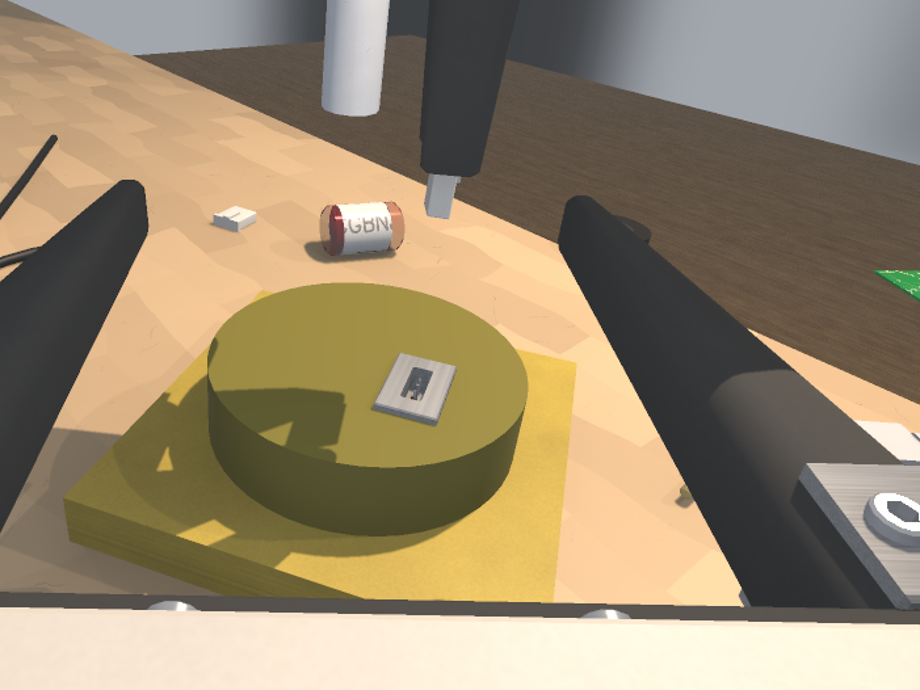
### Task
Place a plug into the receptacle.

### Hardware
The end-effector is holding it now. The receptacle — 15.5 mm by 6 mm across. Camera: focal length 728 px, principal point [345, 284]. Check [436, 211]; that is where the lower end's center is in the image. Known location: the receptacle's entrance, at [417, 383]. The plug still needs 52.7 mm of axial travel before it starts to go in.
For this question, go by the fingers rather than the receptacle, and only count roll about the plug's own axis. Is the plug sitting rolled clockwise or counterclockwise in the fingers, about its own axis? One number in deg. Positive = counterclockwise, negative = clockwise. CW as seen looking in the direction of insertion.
0
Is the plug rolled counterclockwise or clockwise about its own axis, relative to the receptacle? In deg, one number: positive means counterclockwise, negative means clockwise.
+14
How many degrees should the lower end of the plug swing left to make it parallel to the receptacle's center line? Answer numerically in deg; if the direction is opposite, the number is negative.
-2
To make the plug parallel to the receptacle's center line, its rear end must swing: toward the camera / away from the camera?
toward
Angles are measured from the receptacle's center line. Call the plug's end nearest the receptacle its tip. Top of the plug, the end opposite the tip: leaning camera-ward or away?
Away
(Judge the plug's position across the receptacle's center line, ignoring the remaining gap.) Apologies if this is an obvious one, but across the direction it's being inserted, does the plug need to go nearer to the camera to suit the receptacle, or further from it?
further
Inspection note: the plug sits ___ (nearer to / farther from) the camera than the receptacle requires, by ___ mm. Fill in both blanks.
Nearer to, 1 mm
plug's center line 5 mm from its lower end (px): [439, 191]
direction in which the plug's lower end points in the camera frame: [-0.14, 0.94, 0.30]
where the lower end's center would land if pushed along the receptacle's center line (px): [411, 385]
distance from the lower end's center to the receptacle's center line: 2 mm
